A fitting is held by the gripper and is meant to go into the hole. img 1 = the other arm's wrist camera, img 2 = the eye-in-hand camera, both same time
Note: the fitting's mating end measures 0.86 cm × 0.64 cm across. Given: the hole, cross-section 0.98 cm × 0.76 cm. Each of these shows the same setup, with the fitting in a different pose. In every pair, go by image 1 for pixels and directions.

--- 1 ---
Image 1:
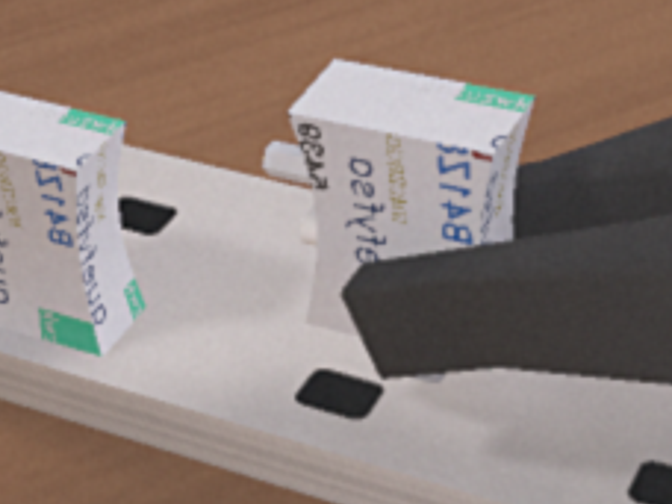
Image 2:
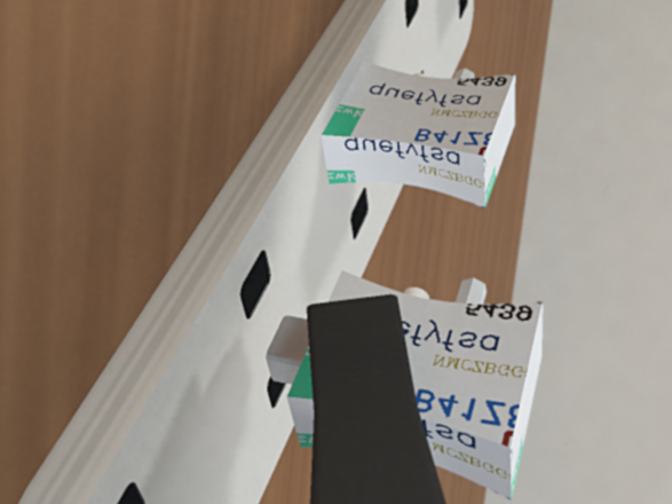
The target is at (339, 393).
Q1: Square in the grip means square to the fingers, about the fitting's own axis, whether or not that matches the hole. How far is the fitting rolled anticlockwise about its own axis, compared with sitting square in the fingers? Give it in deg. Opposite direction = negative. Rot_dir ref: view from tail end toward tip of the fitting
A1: 0
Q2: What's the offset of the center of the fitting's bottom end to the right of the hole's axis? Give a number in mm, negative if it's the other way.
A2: +10
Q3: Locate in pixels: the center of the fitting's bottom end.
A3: (418, 362)
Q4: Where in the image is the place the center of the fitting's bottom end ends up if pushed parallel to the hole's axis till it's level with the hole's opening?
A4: (417, 414)

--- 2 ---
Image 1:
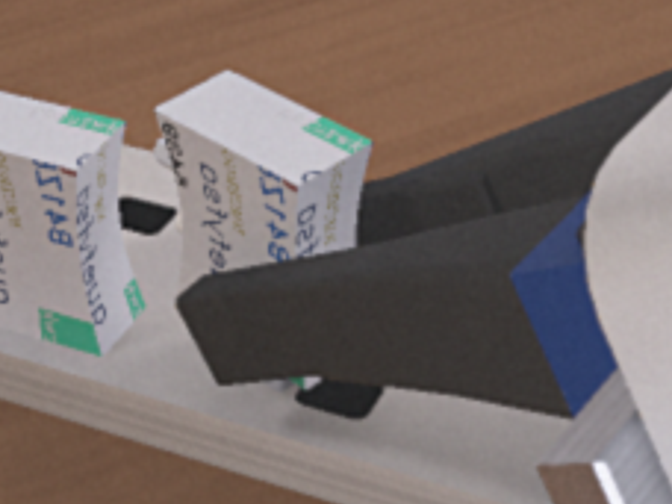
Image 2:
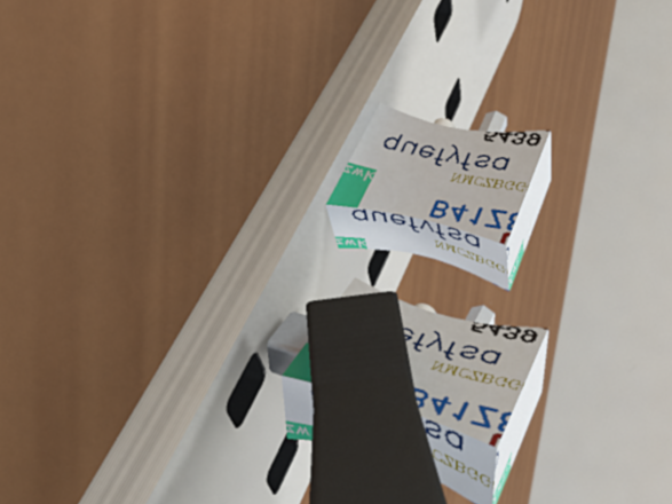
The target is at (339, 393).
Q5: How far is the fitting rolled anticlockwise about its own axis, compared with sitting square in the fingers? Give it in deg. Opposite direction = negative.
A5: -11
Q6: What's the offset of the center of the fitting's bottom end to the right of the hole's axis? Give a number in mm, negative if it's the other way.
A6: -8
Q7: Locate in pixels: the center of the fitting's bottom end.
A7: (274, 368)
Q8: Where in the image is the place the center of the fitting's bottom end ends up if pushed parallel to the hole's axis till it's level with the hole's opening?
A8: (274, 378)

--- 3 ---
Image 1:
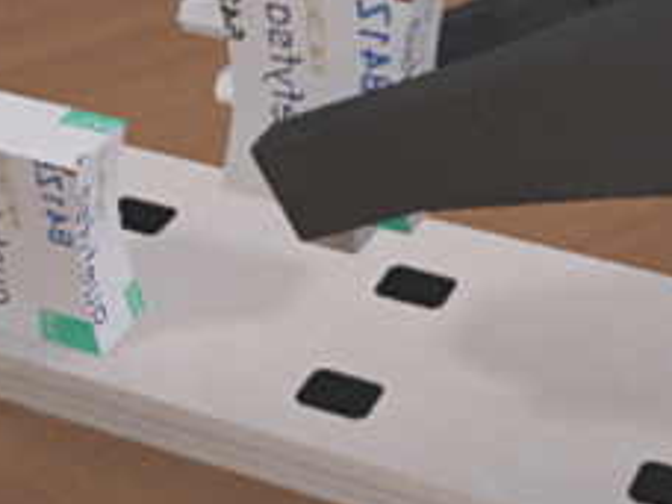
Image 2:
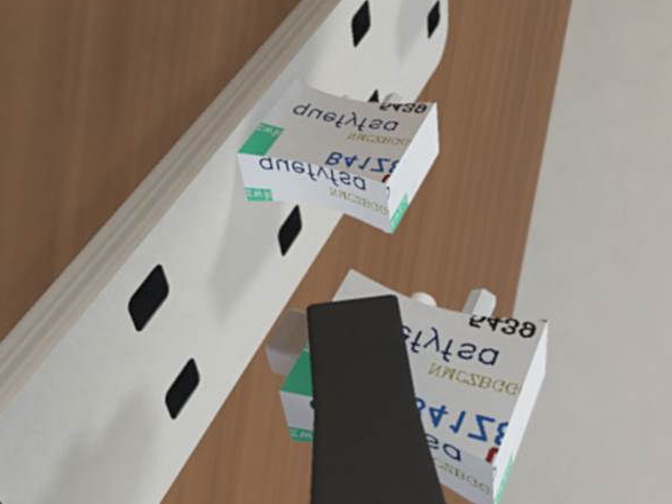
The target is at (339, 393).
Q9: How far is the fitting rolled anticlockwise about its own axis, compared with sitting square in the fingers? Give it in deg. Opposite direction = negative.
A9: 0
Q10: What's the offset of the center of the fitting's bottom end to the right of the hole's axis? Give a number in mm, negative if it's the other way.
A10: 0
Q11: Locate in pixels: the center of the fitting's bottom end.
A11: (336, 234)
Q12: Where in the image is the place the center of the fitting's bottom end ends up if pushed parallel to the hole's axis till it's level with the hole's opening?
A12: (339, 393)

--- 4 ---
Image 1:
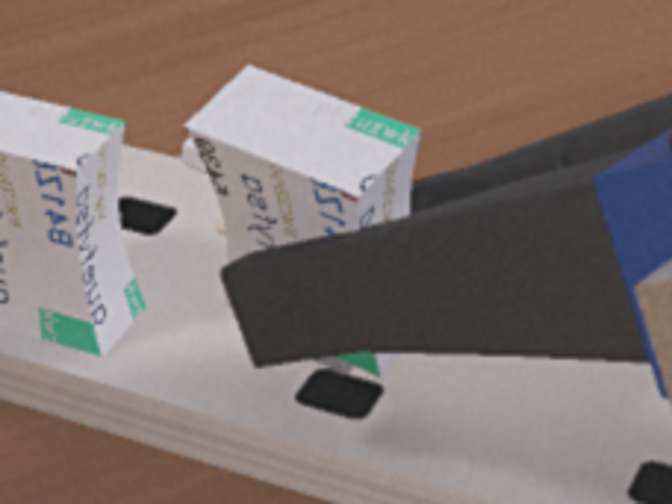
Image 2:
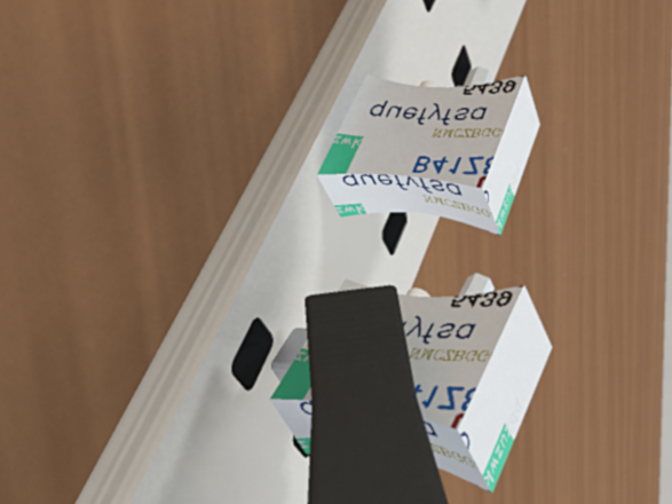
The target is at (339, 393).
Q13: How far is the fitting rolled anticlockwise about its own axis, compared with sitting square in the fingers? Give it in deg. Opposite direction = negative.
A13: +1
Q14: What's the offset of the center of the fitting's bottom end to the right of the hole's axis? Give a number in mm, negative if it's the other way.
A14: 0
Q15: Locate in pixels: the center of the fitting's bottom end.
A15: (334, 348)
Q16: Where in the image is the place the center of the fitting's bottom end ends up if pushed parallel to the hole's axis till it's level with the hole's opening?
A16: (335, 384)

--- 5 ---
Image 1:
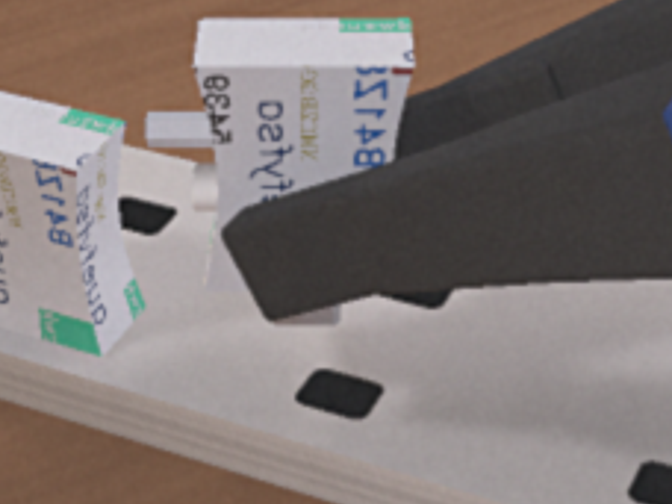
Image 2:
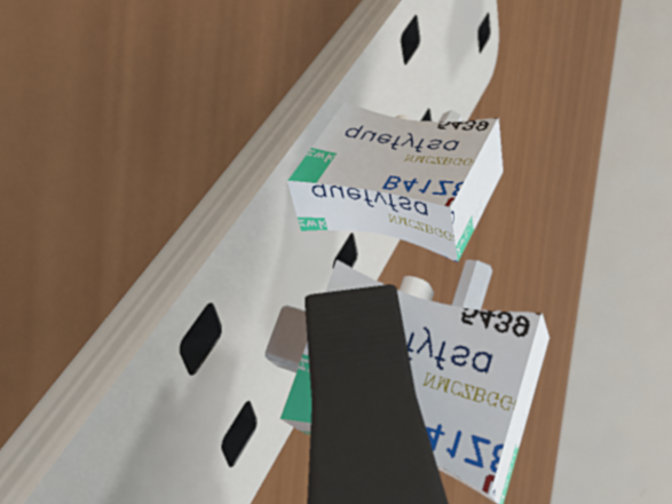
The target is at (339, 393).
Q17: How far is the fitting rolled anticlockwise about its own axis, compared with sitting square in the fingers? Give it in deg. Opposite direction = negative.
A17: +25
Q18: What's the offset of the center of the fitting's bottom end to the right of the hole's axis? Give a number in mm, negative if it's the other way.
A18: -4
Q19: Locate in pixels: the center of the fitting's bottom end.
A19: (305, 312)
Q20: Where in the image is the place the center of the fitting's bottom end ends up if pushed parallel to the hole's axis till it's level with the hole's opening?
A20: (307, 384)

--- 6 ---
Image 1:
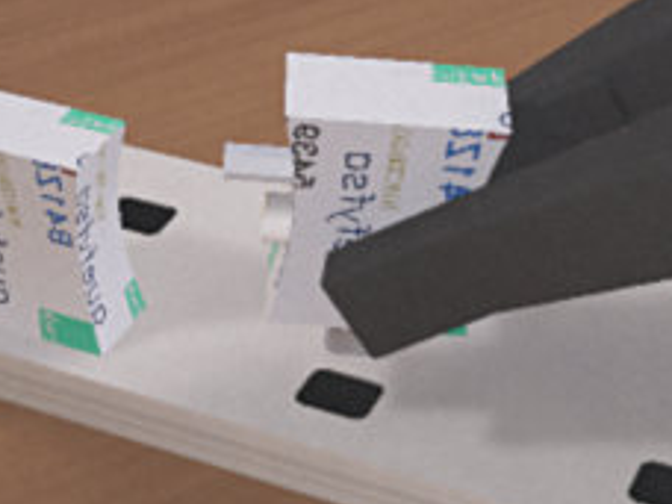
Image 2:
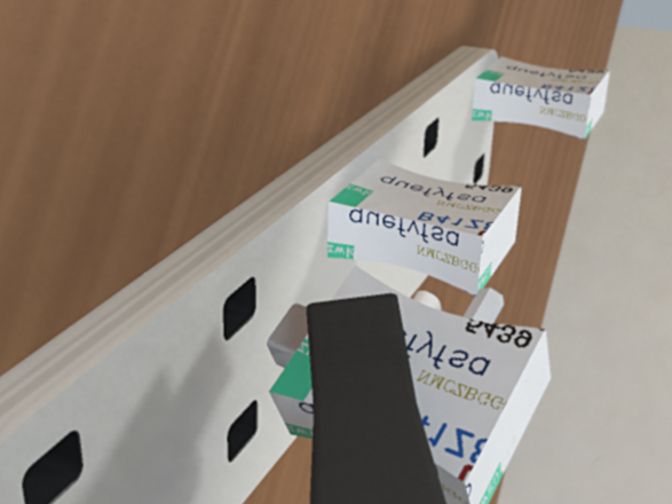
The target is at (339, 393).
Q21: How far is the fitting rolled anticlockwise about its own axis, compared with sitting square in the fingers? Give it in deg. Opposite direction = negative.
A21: +7
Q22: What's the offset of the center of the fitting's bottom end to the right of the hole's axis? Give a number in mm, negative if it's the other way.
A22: +3
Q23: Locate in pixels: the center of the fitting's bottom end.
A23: (359, 339)
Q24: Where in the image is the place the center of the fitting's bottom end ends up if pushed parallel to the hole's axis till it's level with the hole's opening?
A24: (360, 400)
